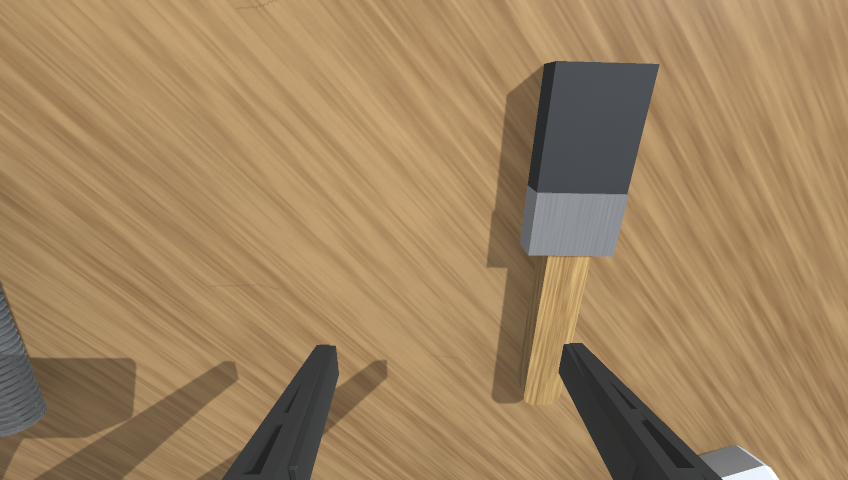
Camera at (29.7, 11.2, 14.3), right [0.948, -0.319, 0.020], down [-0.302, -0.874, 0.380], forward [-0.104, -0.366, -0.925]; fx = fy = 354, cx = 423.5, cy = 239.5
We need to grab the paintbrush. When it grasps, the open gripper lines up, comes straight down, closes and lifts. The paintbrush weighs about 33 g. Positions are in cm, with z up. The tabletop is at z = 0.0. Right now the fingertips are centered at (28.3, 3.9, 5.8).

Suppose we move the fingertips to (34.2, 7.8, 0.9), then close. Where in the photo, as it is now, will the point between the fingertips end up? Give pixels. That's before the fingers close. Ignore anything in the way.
(560, 145)

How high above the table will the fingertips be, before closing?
0.9 cm

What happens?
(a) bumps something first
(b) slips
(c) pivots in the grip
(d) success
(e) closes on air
d

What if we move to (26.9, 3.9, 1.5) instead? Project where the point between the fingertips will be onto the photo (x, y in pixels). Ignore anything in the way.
(410, 296)

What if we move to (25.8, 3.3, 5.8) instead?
(379, 394)

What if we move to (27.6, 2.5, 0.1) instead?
(434, 300)
